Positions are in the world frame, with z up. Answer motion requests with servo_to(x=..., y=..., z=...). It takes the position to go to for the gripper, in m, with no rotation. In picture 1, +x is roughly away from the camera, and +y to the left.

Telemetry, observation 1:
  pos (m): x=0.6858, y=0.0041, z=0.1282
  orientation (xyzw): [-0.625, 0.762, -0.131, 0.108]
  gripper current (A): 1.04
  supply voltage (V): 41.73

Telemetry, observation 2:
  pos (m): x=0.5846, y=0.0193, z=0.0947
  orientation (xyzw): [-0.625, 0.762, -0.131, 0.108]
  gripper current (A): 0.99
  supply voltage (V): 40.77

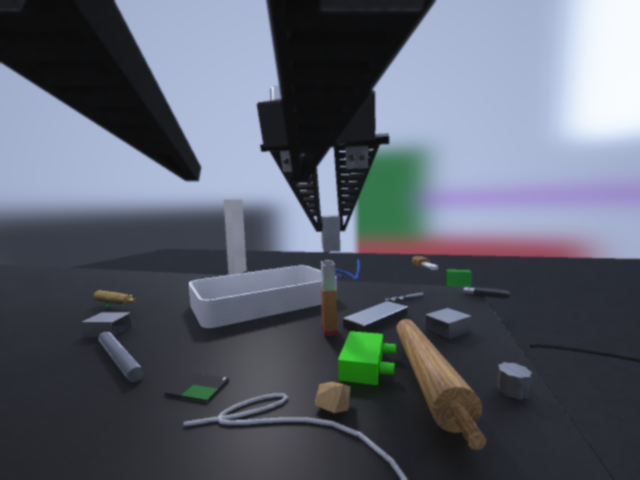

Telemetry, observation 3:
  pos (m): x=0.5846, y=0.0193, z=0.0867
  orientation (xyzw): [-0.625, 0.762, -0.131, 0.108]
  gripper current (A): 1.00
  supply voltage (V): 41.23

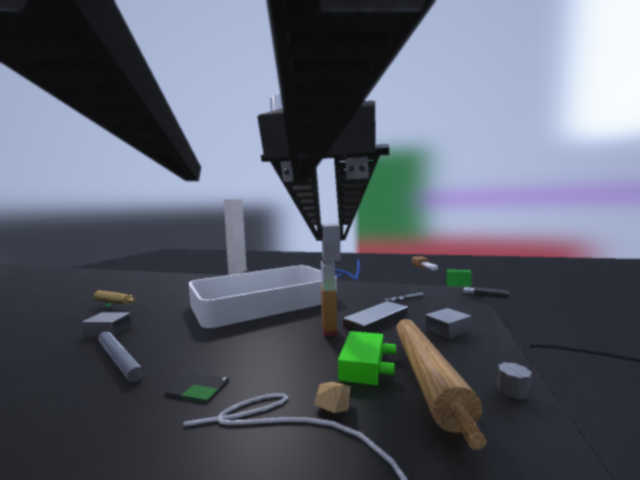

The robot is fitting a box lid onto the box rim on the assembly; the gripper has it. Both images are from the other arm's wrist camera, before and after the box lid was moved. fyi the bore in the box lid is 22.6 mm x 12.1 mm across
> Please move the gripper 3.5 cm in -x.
servo_to(x=0.5496, y=0.0193, z=0.0867)
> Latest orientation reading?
[-0.625, 0.762, -0.131, 0.108]
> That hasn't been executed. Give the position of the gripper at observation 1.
x=0.6858, y=0.0041, z=0.1282
